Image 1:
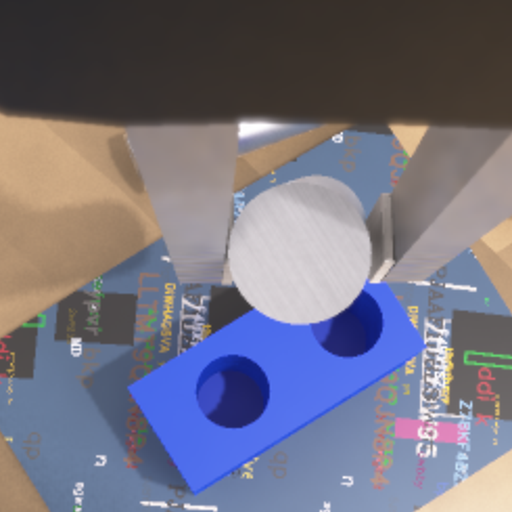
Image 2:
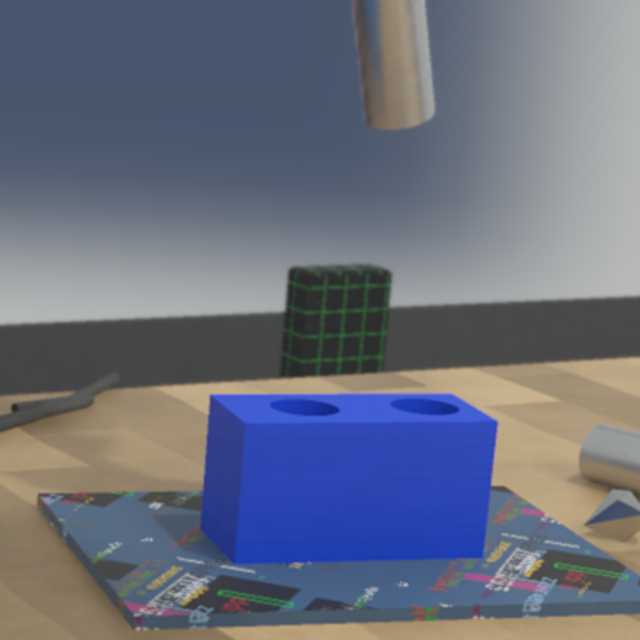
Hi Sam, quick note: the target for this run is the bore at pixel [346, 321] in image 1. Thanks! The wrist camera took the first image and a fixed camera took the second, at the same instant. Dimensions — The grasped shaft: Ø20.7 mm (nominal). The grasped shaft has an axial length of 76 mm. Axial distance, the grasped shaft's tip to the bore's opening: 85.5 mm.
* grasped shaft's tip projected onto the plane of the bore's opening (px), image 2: (372, 396)
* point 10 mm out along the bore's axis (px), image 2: (428, 374)
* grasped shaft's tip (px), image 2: (399, 115)
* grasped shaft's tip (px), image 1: (316, 224)
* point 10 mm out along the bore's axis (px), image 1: (351, 315)
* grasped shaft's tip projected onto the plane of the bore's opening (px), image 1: (287, 301)
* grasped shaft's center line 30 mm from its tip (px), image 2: (389, 18)
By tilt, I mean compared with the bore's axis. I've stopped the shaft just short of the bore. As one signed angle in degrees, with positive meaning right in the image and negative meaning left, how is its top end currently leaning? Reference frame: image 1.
-8°
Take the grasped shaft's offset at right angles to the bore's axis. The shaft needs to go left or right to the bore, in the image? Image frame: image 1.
Right
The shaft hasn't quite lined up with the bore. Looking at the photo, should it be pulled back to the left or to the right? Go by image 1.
It should be pulled back to the right.
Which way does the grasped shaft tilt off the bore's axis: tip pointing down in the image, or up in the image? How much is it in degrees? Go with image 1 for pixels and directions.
up, 18°
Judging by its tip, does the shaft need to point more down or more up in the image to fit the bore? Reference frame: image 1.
down
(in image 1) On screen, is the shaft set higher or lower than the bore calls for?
higher
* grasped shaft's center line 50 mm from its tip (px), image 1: (307, 240)
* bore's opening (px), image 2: (424, 406)
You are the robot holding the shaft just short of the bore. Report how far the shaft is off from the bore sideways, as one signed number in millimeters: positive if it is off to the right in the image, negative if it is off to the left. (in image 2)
-16 mm
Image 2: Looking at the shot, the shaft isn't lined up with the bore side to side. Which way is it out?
Left
